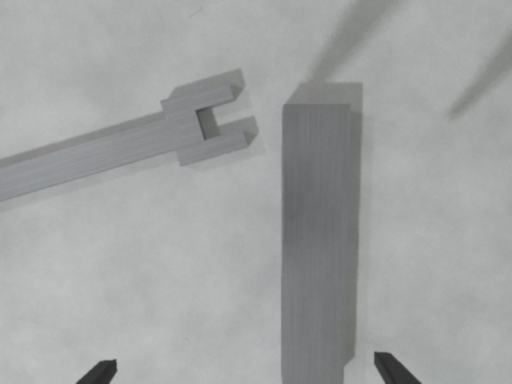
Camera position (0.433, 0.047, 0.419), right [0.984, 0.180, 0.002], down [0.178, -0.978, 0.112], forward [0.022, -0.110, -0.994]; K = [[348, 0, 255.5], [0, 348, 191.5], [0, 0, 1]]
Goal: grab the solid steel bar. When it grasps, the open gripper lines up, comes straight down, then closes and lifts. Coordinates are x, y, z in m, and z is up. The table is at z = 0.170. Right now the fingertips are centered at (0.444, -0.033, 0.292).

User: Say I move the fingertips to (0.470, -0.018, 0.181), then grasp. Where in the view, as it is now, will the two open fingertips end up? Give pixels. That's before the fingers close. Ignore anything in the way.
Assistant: (219, 255) and (361, 251)

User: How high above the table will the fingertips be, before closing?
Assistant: 0.011 m

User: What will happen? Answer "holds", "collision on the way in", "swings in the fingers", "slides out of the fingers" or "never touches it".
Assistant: holds

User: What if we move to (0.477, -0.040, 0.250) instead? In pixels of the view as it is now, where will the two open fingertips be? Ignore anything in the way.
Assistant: (211, 337) and (405, 331)

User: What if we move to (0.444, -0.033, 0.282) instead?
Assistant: (126, 350) and (365, 343)

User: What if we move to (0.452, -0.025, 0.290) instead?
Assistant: (143, 346) and (396, 339)

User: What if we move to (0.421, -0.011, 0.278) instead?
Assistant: (82, 285) and (319, 279)

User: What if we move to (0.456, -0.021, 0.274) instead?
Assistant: (165, 319) and (393, 313)

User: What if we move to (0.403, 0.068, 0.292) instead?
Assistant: (41, 83) and (323, 75)
